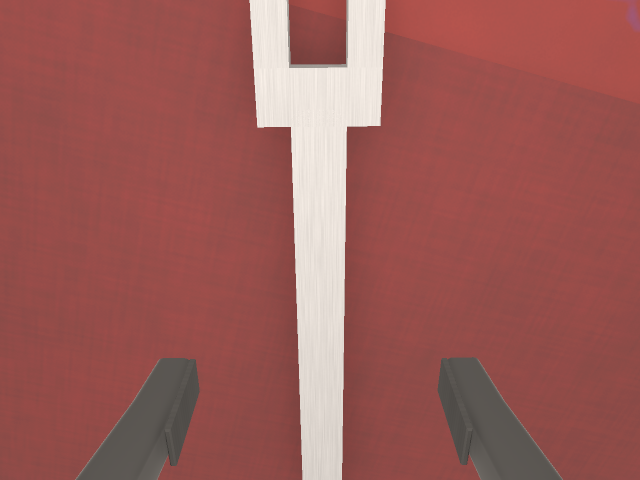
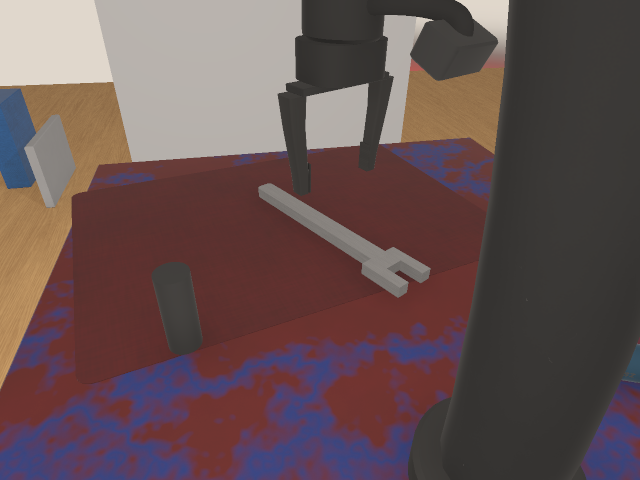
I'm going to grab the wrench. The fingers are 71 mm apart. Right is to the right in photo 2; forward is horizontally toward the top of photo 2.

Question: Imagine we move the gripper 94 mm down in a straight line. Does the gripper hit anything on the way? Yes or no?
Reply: Yes
